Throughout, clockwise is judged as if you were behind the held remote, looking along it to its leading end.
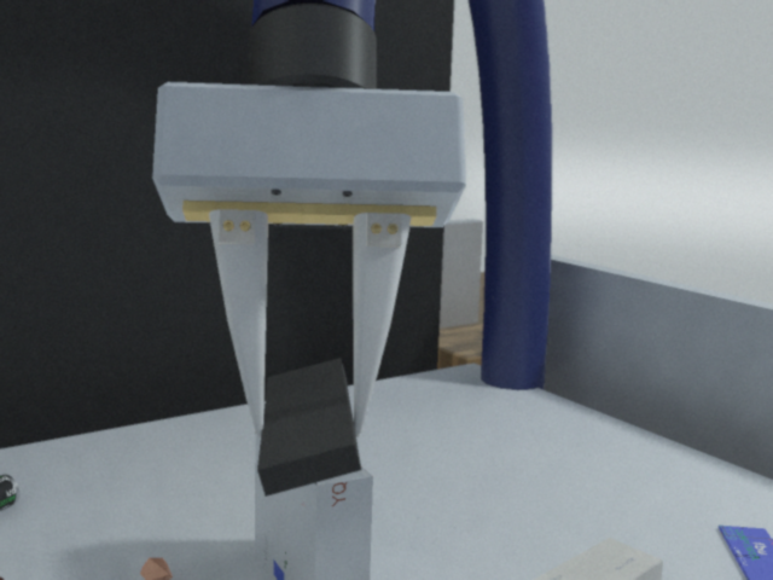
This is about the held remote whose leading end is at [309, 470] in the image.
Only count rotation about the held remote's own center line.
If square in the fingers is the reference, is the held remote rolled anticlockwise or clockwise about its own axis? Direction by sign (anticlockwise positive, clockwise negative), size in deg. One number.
-16.0
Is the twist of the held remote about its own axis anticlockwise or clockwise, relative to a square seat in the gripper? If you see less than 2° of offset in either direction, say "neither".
clockwise
